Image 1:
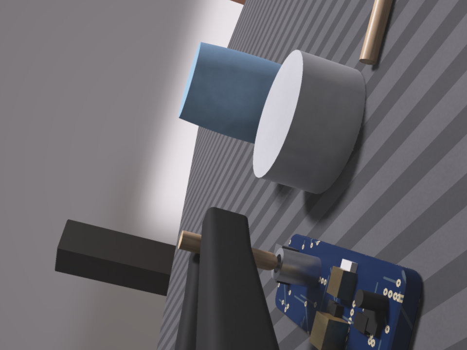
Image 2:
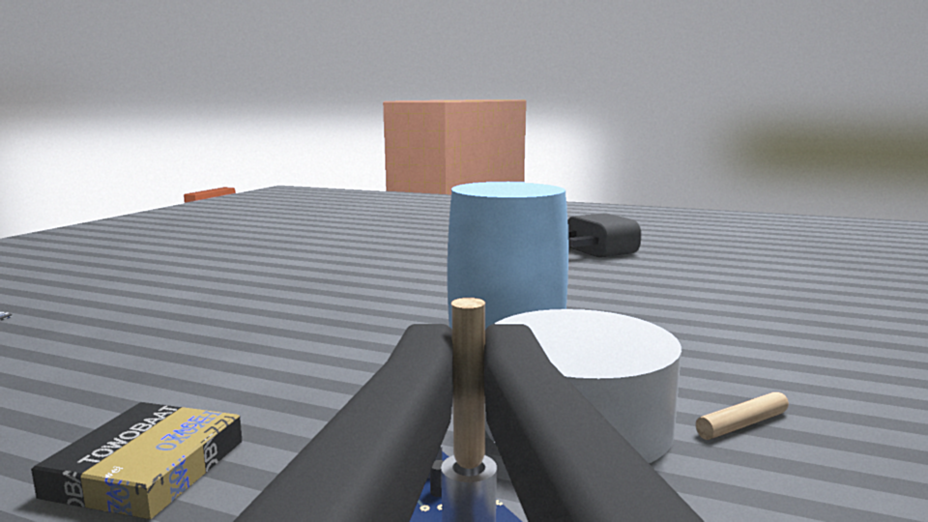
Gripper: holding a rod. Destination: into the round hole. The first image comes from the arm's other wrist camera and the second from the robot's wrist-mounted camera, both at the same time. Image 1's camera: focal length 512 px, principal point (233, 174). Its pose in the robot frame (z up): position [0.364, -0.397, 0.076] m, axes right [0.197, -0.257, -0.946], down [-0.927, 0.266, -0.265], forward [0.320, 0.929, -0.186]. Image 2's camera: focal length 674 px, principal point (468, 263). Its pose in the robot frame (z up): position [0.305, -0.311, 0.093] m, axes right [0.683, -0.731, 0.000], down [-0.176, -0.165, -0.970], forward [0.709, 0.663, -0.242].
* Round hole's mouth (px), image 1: (277, 263)
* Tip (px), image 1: (277, 263)
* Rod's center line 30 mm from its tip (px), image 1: (194, 242)
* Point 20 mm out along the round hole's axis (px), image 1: (222, 250)
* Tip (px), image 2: (469, 466)
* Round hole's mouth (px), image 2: (468, 467)
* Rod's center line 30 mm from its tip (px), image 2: (468, 326)
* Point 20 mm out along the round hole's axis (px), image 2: (468, 375)
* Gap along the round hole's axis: 0 mm
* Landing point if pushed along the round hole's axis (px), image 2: (469, 466)
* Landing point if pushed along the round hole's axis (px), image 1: (277, 263)

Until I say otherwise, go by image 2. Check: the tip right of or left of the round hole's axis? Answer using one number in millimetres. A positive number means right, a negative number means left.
0
